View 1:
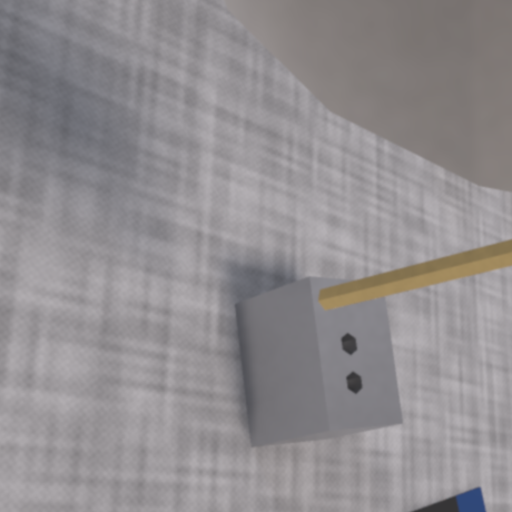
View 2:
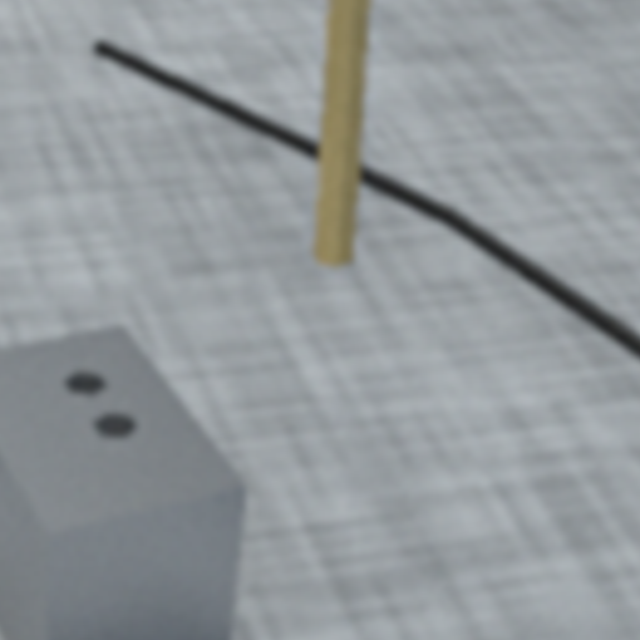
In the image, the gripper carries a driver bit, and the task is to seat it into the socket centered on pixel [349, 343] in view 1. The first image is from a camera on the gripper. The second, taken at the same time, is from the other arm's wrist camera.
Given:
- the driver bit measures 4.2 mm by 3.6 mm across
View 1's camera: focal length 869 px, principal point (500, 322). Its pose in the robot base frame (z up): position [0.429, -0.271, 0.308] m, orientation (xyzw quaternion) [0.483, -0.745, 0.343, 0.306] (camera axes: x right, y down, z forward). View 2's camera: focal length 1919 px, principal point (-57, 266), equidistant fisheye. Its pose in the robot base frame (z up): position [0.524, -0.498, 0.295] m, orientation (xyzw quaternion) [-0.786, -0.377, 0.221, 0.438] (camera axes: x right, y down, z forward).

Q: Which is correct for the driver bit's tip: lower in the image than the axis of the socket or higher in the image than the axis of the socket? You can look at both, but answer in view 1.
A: Higher
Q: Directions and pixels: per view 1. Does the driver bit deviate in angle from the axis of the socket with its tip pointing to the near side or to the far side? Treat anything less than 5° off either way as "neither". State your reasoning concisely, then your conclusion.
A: Tip at (326, 299)
30 mm back along its center line: (463, 264)
If it were straight, that would be at (462, 252)
The difference has a component of 2.4 px to the near side
At about 4.03 px/mm, that's 2.4 / 4.03 = 0.6 mm
Its rear end leans asin(0.6 / 30) = 1° that way, so its tip points to the far side
Final answer: neither
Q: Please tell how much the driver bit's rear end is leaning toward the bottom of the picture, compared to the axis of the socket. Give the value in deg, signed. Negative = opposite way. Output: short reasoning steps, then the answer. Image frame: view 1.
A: Tip at (326, 299)
30 mm back along its center line: (463, 264)
If it were straight, that would be at (462, 252)
The difference has a component of 12.4 px toward the bottom of the picture
At about 6.8 px/mm, that's 12.4 / 6.8 = 1.8 mm
Its rear end leans asin(1.8 / 30) = 3° that way, so its tip points toward the top of the picture
Final answer: 3
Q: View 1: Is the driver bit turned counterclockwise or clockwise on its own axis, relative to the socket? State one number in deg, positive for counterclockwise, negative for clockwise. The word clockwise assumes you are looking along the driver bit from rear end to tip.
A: -18
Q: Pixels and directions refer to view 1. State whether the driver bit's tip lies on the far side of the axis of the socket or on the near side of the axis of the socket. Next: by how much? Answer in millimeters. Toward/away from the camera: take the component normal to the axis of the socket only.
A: Near side, 18.7 mm
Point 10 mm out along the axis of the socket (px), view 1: (385, 333)
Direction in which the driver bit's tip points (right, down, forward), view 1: [-0.79, 0.15, 0.59]
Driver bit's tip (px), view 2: (333, 259)
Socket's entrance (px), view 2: (115, 425)
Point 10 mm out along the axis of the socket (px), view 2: (118, 340)
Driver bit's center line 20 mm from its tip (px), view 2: (345, 64)
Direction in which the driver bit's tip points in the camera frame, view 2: [0.03, 0.88, 0.47]
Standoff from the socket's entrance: 17.0 mm
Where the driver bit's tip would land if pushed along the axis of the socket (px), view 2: (317, 405)
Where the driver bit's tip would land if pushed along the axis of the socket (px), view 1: (262, 321)
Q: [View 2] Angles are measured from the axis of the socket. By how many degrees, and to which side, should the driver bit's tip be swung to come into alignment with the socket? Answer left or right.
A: 2 degrees, left
